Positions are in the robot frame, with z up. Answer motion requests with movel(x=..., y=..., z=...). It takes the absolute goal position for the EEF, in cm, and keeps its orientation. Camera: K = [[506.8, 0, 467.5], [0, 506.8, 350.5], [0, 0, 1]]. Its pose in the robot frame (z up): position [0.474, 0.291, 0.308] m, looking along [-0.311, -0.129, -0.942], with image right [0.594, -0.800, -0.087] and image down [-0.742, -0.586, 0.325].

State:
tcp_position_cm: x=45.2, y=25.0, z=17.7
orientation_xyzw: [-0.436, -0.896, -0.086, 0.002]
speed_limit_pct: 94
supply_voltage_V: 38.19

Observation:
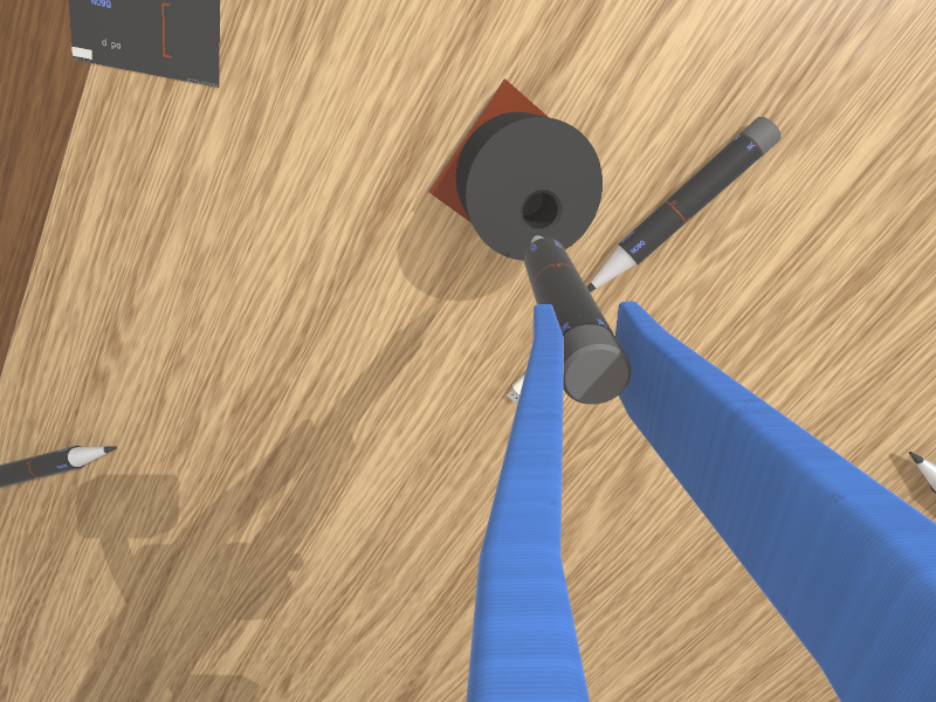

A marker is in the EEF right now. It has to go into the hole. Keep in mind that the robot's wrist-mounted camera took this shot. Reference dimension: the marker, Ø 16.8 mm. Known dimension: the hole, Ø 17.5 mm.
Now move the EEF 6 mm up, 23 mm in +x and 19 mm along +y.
movel(x=47.5, y=26.9, z=18.3)
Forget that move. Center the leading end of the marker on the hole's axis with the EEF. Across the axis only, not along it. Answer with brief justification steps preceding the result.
Now at x=45.2, y=25.0, z=17.7
Move by x=1.0, y=-0.1, z=0.0
x: 45.2 + 1.0 = 46.2
y: 25.0 - 0.1 = 24.9
z: 17.7 + 0.0 = 17.7
=> movel(x=46.2, y=24.9, z=17.7)
